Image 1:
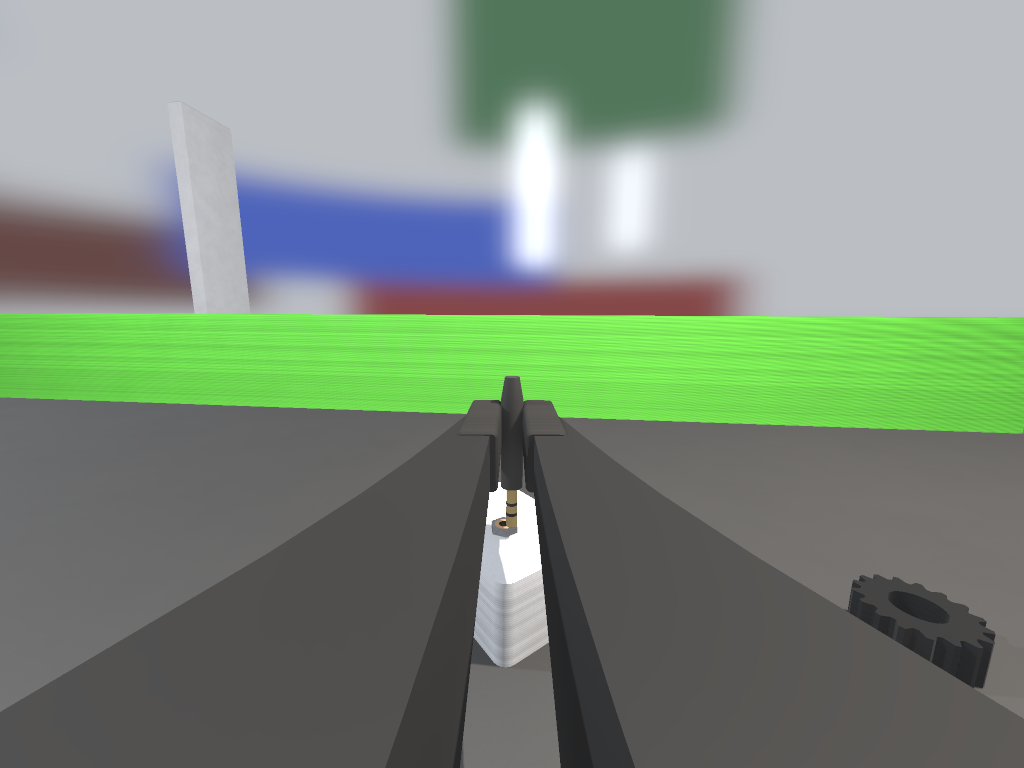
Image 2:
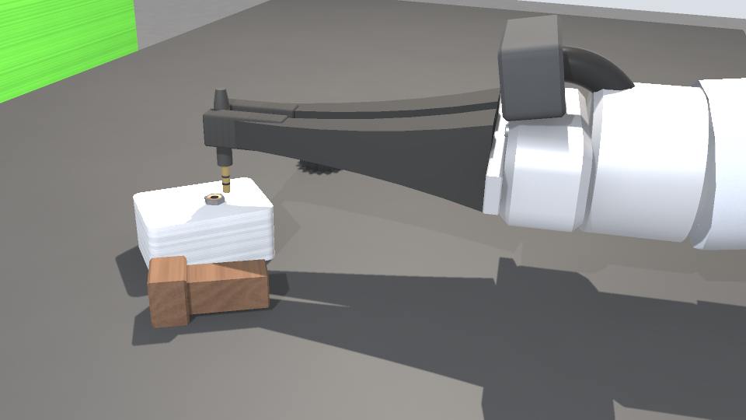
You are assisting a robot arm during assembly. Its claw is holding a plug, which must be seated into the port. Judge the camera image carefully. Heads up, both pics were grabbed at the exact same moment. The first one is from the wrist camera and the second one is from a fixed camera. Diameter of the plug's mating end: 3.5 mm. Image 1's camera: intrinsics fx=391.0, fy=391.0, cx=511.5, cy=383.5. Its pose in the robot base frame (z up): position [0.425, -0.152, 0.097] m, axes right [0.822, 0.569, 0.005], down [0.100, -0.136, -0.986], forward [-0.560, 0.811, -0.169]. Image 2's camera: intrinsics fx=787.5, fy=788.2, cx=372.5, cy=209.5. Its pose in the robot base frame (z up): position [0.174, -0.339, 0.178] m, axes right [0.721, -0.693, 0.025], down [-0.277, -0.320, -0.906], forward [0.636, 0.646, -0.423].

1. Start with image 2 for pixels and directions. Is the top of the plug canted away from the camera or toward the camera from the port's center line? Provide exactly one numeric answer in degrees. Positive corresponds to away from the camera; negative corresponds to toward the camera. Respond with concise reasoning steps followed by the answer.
If it were straight, the plug would be seen about 66° from end-on
It's seen about 66° from end-on
Its top leans 66 - 66 = 0°
Final answer: 0

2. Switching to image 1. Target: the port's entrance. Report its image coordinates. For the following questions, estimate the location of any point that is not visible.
[504, 523]

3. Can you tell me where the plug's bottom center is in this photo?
[511, 526]

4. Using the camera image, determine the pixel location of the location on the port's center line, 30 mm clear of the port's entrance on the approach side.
[504, 438]

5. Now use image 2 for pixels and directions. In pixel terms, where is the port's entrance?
[214, 197]

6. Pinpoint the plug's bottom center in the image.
[226, 192]

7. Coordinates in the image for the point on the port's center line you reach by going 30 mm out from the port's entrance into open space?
[210, 135]

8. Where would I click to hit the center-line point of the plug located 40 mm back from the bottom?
[221, 108]

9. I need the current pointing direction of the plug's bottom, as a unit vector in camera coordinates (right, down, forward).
[-0.02, 0.91, 0.42]

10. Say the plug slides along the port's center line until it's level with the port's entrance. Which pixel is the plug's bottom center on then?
[226, 196]

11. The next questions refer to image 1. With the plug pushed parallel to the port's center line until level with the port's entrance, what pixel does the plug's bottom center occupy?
[511, 531]
